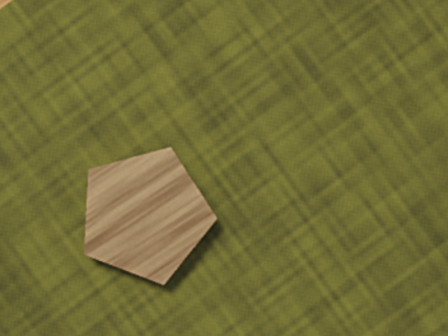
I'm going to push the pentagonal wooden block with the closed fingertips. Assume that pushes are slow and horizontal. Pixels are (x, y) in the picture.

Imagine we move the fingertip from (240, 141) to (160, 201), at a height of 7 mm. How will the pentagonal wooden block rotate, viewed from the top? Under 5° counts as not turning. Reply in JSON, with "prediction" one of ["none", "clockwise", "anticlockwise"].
{"prediction": "none"}
